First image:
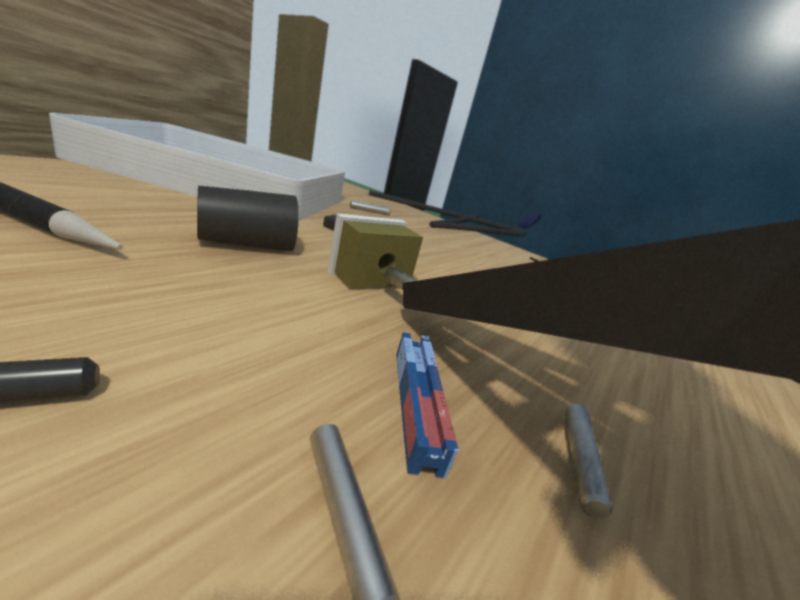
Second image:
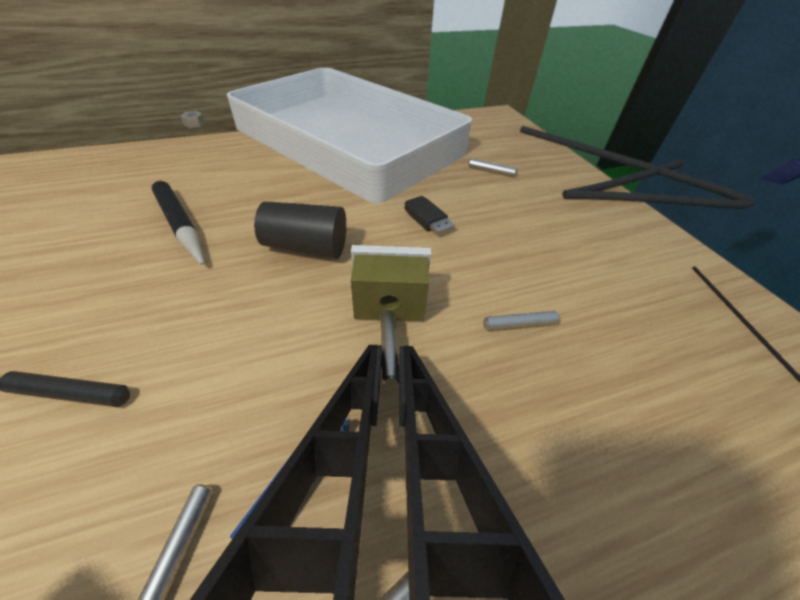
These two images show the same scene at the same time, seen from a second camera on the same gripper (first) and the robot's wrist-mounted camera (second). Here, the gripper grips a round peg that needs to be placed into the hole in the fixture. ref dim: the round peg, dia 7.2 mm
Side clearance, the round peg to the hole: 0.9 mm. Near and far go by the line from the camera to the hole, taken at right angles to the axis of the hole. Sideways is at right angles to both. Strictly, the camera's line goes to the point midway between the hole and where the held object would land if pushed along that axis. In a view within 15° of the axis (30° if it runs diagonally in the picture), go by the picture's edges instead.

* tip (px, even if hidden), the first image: (389, 273)
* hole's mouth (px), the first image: (387, 262)
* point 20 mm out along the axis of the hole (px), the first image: (409, 280)
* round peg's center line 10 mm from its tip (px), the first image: (401, 280)
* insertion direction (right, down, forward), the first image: [-0.51, -0.47, 0.72]
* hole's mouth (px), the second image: (389, 302)
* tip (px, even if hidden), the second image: (387, 314)
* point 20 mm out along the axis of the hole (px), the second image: (387, 336)
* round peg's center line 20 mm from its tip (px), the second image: (389, 346)
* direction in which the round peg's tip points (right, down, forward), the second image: [-0.05, -0.69, 0.73]
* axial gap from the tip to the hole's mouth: 4 mm
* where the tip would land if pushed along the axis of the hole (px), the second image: (388, 307)
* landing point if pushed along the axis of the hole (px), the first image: (384, 269)

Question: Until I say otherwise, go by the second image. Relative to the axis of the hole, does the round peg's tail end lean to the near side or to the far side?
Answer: near side

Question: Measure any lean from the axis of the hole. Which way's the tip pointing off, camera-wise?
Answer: Away from the camera.

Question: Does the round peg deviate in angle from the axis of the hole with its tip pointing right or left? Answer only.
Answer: left

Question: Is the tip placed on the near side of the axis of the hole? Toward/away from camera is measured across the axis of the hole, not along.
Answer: no

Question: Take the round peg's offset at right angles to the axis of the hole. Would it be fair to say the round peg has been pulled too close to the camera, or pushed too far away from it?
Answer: pushed
